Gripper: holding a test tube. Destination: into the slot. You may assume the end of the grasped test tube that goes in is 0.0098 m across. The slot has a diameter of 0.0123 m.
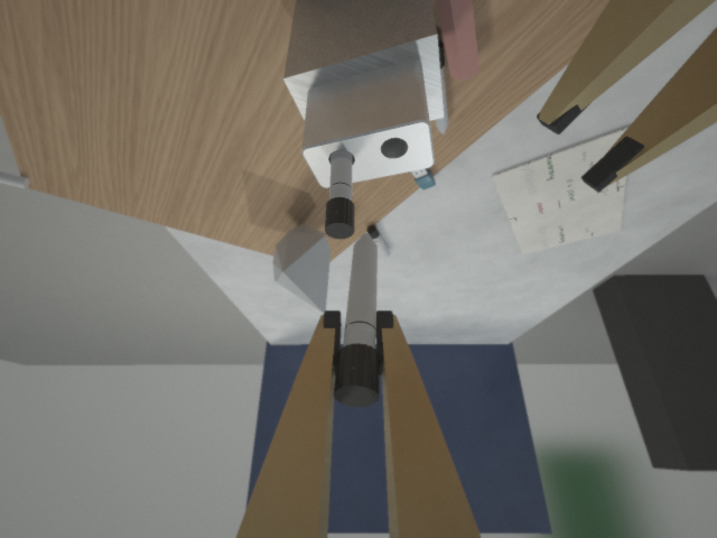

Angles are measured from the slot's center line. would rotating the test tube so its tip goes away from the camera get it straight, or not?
no

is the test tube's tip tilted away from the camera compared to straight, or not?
yes

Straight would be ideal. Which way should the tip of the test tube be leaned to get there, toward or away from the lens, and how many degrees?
Toward the lens, 20°

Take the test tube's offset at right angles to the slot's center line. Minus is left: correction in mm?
13.4 mm

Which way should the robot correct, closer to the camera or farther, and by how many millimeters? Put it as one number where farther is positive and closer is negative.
-8.6 mm

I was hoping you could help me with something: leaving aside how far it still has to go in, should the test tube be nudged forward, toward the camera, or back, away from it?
forward

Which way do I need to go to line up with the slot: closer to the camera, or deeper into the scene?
Closer to the camera.

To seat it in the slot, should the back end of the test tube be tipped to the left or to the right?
right

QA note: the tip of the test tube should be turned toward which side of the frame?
Left

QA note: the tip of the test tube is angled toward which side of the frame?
Right
